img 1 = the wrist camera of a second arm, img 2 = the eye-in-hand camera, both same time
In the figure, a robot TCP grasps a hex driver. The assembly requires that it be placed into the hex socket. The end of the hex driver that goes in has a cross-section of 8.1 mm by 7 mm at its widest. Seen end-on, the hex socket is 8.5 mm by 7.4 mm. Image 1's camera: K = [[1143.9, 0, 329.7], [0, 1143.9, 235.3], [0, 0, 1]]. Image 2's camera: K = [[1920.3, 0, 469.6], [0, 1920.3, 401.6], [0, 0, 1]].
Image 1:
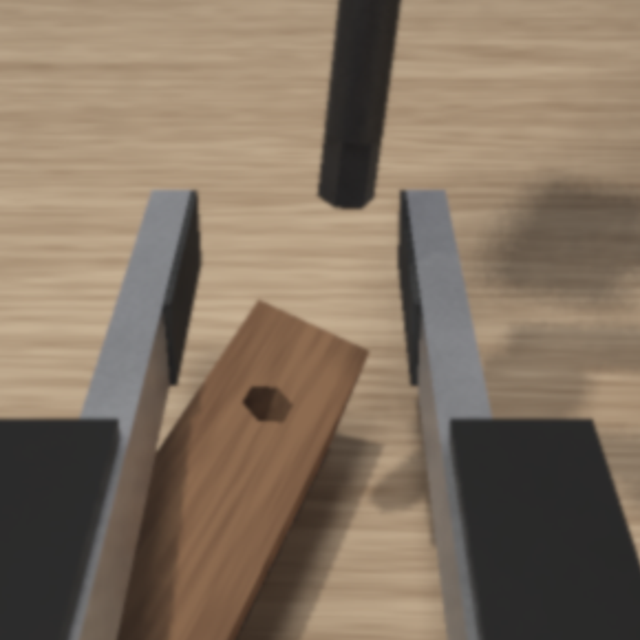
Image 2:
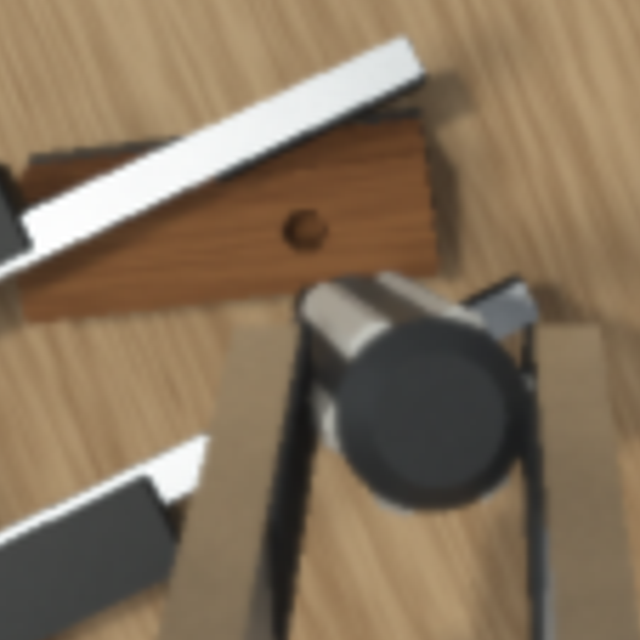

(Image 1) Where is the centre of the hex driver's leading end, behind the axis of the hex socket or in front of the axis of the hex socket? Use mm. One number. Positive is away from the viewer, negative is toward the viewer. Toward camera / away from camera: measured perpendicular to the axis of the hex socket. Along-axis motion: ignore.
2.9

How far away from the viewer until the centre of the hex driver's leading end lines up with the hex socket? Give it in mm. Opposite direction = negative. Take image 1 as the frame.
-2.9

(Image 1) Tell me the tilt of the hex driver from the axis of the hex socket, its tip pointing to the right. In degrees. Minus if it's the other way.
12

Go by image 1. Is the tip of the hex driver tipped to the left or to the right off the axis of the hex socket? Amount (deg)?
right, 12 degrees

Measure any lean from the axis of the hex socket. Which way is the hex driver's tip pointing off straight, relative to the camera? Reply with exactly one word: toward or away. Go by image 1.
toward

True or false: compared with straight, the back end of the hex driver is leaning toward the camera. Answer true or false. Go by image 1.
false

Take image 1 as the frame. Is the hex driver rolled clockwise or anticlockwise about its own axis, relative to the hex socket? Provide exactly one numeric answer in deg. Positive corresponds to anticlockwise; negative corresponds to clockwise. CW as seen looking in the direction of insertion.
-6

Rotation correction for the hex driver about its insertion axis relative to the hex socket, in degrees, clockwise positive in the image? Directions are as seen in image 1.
-6
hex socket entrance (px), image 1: (267, 403)
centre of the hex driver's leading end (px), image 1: (345, 200)
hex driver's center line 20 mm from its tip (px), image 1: (362, 62)
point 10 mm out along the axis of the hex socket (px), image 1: (283, 360)
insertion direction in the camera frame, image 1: [-0.28, 0.76, 0.59]
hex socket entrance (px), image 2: (305, 231)
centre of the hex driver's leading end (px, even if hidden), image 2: (316, 307)
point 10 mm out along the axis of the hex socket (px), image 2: (303, 249)
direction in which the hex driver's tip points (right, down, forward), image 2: [-0.17, -0.13, 0.98]
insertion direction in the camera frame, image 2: [-0.05, -0.38, 0.92]
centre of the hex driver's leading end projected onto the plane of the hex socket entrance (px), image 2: (322, 229)
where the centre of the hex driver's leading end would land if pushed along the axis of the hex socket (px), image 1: (274, 392)

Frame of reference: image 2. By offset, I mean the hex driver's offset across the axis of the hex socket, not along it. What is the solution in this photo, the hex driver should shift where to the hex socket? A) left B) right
A

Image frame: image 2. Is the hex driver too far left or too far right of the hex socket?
right
